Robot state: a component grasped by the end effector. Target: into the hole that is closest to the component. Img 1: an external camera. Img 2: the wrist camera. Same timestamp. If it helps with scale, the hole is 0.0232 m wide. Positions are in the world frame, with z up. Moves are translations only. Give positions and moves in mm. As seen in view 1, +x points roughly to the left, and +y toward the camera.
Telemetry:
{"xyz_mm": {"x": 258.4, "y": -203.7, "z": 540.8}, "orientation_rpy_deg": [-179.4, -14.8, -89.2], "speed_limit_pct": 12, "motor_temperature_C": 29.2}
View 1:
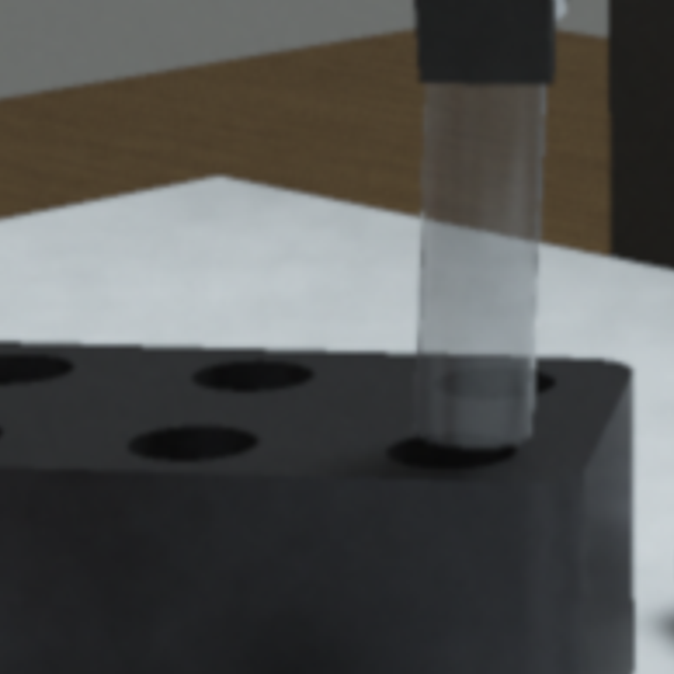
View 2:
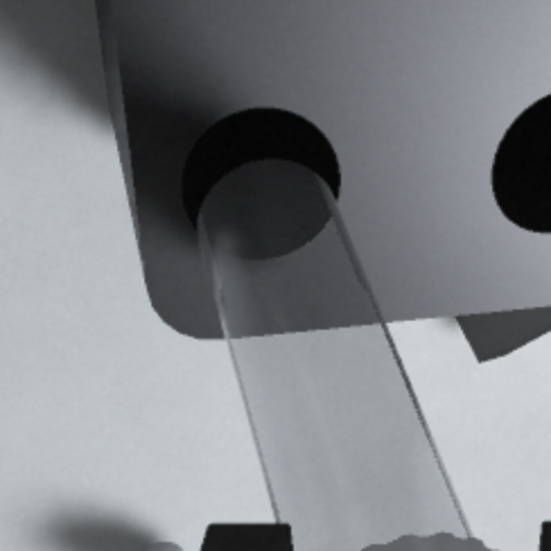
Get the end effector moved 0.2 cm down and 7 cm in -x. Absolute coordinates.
{"x": 188.4, "y": -203.7, "z": 538.8}
